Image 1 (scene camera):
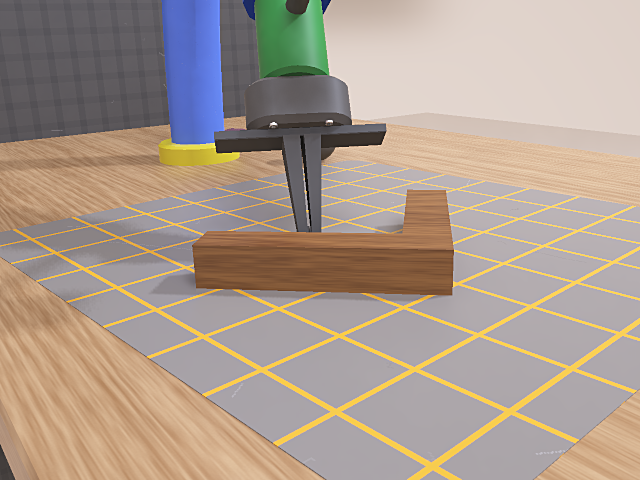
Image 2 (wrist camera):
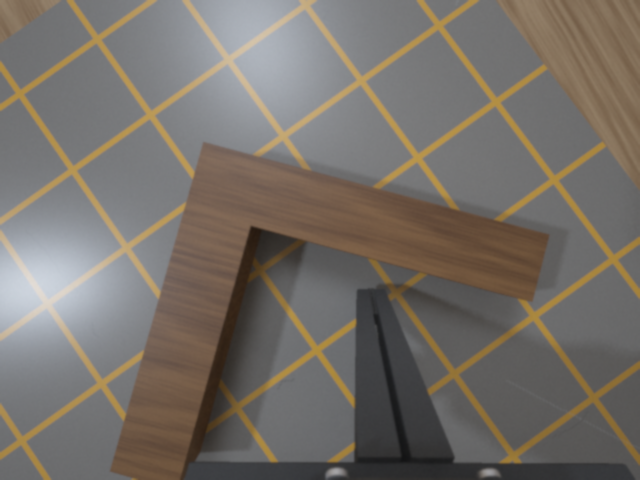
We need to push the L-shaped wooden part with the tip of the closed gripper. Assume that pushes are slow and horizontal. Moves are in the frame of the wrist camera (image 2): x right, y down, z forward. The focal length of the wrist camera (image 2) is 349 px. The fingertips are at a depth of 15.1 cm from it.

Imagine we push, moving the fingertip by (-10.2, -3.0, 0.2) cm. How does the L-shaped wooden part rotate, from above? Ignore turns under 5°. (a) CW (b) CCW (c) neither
c

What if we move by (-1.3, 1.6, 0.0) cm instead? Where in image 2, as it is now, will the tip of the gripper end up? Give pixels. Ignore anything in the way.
(339, 331)
